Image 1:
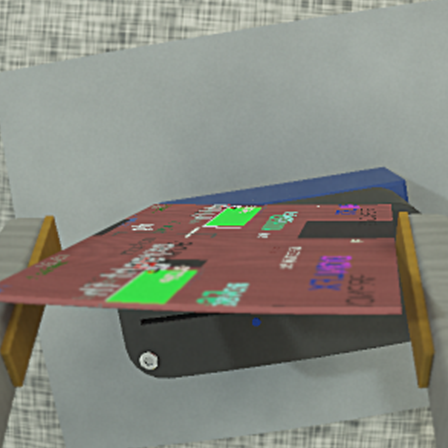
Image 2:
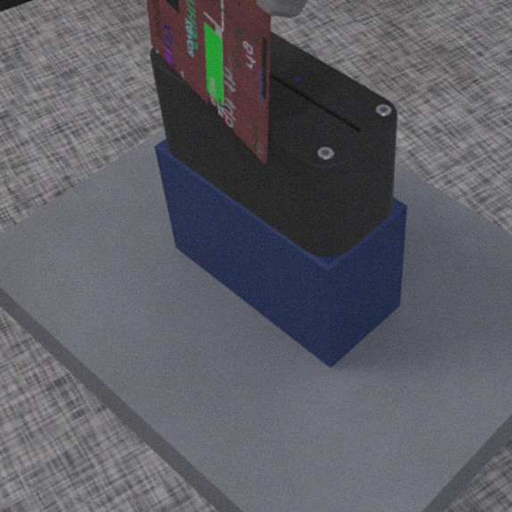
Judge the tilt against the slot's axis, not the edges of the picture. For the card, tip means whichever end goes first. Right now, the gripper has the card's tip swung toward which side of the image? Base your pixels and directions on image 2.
Left
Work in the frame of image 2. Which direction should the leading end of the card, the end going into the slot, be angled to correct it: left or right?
right
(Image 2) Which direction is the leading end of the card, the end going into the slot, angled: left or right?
left
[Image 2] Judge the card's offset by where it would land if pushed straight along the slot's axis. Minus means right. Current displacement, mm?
23.0 mm
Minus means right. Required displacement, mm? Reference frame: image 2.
-23.0 mm
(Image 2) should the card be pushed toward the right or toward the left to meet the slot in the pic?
toward the right
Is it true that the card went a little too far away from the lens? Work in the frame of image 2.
No
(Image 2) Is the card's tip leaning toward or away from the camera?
It's leaning away from the camera.
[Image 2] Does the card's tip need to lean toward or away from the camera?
It needs to lean toward the camera.
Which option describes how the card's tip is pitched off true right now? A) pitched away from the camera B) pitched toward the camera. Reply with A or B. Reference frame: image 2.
A
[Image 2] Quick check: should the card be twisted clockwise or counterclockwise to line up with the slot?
counterclockwise
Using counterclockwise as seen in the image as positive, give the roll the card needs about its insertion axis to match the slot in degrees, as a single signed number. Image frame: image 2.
8
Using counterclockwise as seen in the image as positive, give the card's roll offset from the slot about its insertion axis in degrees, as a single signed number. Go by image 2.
-8
